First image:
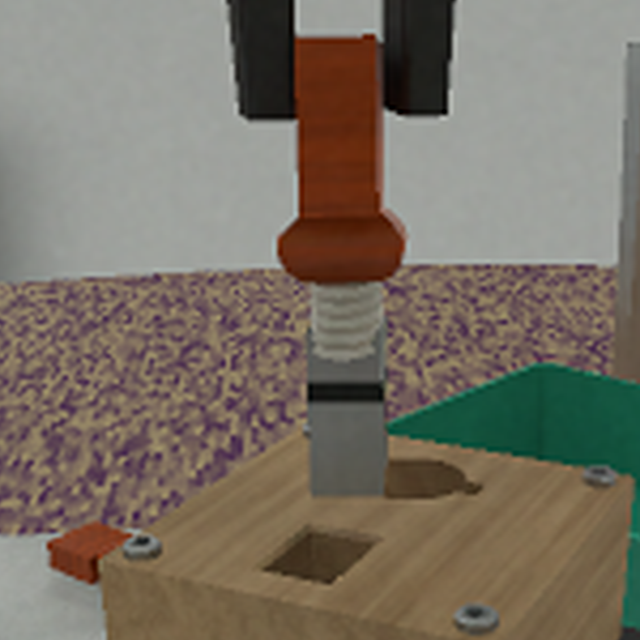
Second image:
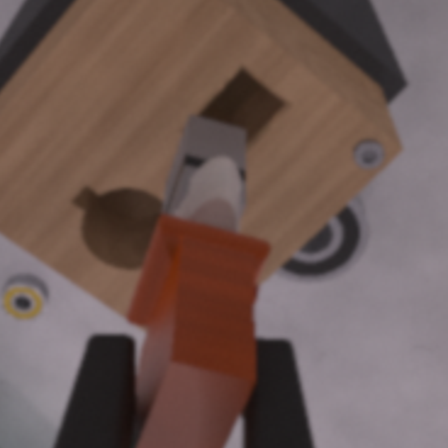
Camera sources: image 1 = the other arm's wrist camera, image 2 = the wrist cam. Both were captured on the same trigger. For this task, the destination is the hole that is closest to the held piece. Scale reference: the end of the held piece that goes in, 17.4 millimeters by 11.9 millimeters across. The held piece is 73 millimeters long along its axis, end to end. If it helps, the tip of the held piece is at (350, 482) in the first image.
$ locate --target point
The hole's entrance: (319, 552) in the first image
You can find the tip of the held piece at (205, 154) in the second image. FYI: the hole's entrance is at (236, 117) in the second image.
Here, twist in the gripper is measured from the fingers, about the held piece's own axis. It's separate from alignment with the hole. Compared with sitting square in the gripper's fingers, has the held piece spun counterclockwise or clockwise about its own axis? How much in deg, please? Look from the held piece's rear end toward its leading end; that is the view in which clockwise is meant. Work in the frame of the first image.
Clockwise, 16 degrees
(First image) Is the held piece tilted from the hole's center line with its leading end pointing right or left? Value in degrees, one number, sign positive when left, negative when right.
0
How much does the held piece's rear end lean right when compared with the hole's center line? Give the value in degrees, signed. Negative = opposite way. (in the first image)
0
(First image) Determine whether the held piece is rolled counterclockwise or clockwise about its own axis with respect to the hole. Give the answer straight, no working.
Counterclockwise
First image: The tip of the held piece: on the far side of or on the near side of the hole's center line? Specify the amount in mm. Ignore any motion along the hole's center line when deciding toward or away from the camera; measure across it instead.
Far side, 5.0 mm
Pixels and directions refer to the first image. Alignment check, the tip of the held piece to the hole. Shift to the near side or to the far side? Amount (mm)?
Near side, 5.0 mm
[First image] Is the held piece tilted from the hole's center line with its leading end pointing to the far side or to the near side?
Near side
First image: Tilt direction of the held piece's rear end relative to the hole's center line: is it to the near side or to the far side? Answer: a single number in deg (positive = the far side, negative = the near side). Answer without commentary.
6
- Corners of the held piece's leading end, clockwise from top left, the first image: (320, 469), (385, 469), (382, 496), (312, 497)
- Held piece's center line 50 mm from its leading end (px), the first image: (343, 182)
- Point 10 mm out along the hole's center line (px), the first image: (318, 497)
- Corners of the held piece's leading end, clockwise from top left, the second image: (190, 114), (243, 129), (219, 192), (168, 179)
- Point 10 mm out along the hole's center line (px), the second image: (236, 137)
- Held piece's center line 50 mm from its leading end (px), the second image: (193, 322)
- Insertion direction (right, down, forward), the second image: [0.00, -0.43, 0.90]
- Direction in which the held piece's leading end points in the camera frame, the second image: [0.02, -0.53, 0.85]
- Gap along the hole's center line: 10.5 mm
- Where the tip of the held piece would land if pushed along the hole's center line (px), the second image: (206, 132)
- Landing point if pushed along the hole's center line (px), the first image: (351, 539)
